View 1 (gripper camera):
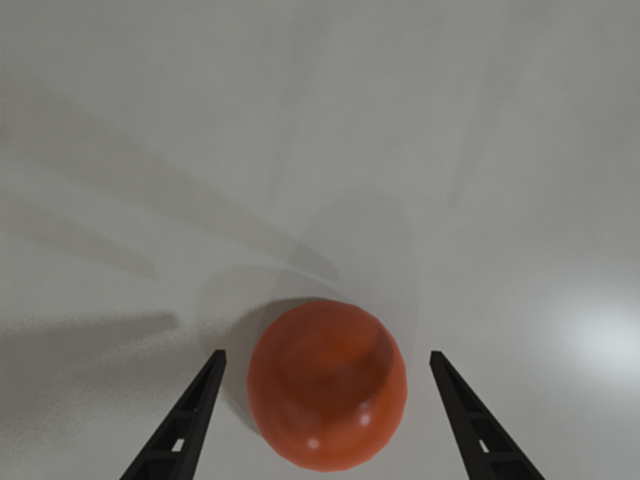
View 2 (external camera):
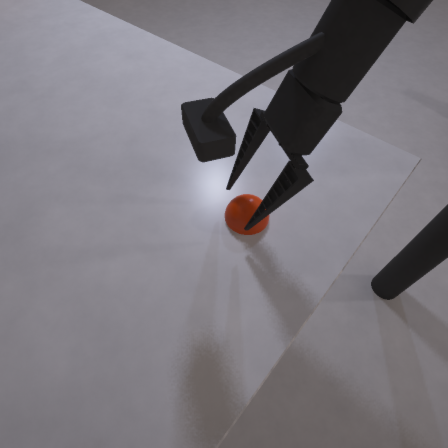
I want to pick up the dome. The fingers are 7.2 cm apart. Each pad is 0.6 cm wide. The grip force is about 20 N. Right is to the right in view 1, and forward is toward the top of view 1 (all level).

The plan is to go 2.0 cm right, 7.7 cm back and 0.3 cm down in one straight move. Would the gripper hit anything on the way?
No
